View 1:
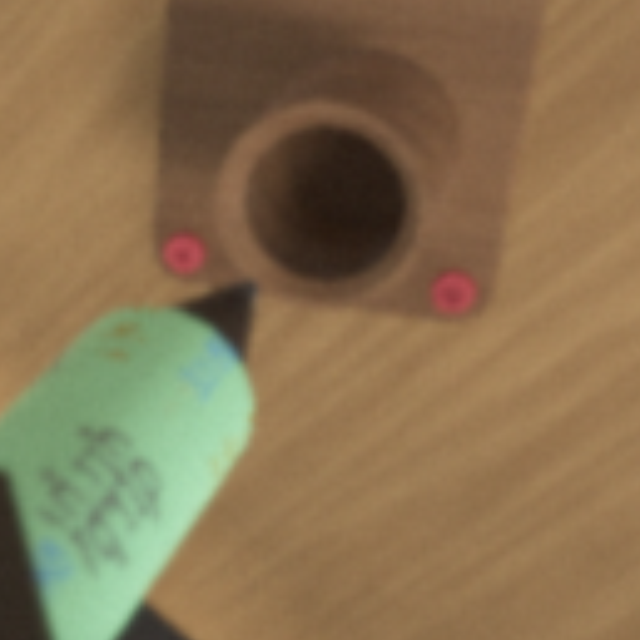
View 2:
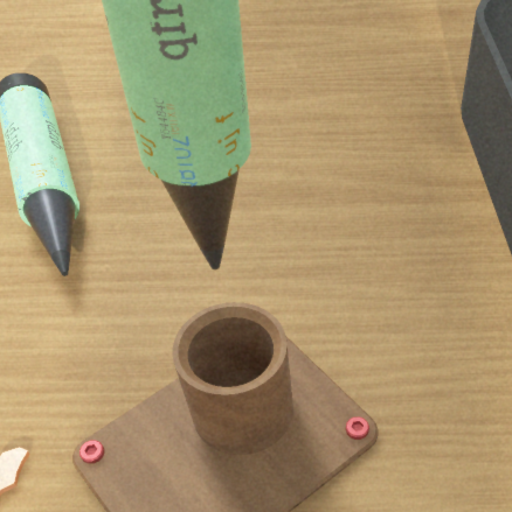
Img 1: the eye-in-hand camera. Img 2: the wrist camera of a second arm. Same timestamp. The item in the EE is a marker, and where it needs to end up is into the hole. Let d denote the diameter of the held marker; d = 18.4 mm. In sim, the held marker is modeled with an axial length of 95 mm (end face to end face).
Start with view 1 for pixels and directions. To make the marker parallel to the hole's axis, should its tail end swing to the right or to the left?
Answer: right
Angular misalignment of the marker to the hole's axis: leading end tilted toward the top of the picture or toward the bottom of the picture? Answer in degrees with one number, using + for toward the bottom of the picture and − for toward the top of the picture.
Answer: 0
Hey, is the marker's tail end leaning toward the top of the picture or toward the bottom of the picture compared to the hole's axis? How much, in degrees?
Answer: 0°
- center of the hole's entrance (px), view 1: [320, 209]
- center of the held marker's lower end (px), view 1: [249, 286]
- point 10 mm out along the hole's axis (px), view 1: [302, 235]
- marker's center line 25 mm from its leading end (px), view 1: [174, 377]
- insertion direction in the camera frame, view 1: [0.39, -0.45, 0.80]
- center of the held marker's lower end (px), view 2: [215, 266]
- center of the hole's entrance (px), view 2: [229, 346]
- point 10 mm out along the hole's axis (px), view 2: [224, 319]
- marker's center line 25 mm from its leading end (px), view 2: [199, 170]
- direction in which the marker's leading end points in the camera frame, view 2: [-0.01, 0.57, 0.82]
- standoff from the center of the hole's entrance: 0.0289 m
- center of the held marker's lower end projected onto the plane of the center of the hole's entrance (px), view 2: [232, 351]
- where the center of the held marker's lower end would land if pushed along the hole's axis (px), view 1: [307, 206]
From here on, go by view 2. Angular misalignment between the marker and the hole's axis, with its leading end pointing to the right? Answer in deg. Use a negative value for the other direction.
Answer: -1
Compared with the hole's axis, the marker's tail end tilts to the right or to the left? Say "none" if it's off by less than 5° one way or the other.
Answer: none
